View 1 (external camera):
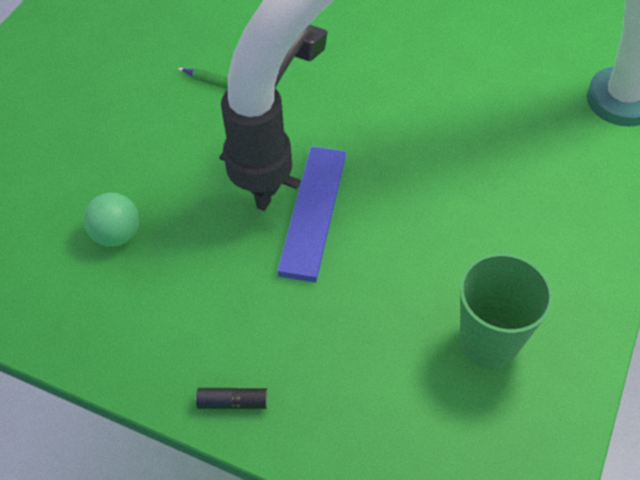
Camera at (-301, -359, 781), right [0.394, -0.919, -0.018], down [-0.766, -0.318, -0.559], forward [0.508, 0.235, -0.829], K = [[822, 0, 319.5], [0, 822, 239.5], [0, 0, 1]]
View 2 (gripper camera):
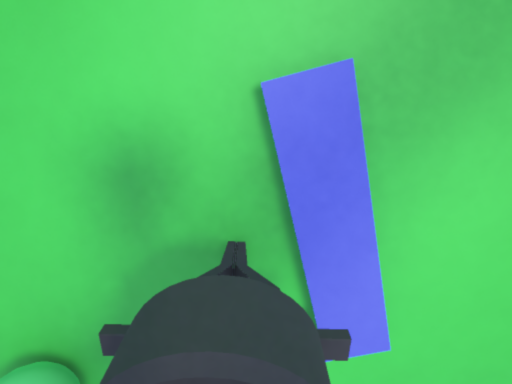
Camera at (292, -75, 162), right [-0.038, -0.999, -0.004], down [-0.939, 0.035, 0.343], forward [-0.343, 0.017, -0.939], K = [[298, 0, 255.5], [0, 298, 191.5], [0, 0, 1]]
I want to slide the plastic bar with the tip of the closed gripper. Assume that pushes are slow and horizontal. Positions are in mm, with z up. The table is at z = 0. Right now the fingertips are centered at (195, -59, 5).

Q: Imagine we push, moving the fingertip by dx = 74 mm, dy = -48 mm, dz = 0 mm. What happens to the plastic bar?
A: It slides, and turns clockwise by about 15° (seen from above).

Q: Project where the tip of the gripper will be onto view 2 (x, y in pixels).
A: (319, 128)

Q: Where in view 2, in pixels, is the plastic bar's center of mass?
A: (334, 233)

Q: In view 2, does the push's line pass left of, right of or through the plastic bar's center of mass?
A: Left of it

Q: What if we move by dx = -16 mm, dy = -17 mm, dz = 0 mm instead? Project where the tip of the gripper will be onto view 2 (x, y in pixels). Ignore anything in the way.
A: (264, 275)

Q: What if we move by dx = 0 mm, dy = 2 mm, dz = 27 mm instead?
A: (229, 281)
